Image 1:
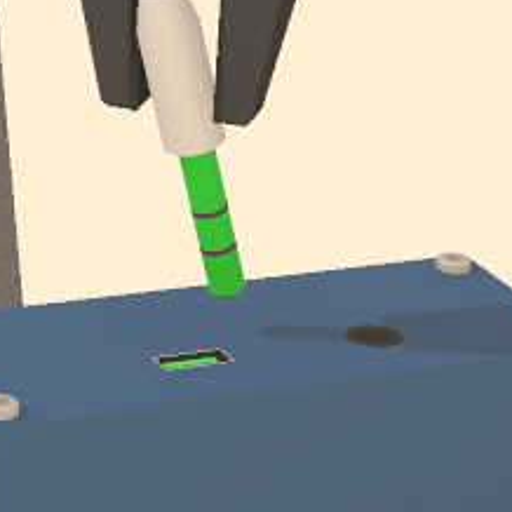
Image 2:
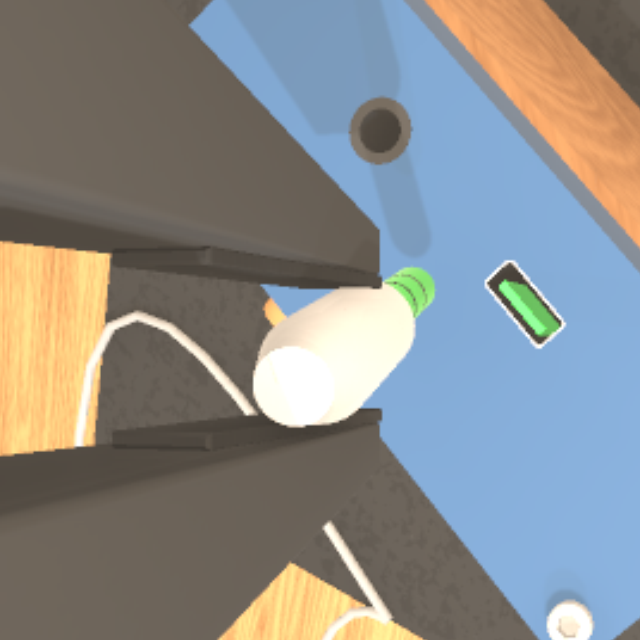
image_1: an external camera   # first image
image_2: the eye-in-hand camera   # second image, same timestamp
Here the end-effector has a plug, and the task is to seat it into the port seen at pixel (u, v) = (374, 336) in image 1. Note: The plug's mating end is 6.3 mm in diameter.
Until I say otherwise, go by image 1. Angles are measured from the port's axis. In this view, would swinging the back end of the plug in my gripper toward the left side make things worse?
Yes
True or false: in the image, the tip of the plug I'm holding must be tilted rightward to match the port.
False
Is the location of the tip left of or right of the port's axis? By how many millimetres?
25.9 mm left
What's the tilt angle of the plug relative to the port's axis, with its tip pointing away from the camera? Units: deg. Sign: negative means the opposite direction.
10
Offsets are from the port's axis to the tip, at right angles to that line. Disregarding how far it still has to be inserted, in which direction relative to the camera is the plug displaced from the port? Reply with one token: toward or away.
toward
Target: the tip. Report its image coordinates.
x=228, y=291
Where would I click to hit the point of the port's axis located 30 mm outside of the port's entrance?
x=387, y=175
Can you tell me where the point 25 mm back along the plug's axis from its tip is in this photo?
x=200, y=166
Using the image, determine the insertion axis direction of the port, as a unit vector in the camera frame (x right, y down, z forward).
[-0.10, 0.90, 0.42]
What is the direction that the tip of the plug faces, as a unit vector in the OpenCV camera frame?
[0.14, 0.81, 0.57]
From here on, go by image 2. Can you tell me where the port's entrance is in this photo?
x=380, y=130
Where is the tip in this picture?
x=414, y=288
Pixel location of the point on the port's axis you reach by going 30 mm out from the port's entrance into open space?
x=276, y=78
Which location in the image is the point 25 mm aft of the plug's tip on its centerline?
x=377, y=318
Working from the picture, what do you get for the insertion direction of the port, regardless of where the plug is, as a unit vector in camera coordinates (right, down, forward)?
[0.23, 0.00, 0.97]
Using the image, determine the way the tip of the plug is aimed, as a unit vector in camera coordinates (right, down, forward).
[0.02, -0.20, 0.98]
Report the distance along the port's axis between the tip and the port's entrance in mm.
7.7 mm
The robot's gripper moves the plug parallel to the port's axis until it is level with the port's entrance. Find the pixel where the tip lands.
x=434, y=291
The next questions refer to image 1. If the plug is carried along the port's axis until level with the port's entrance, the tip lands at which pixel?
x=225, y=332
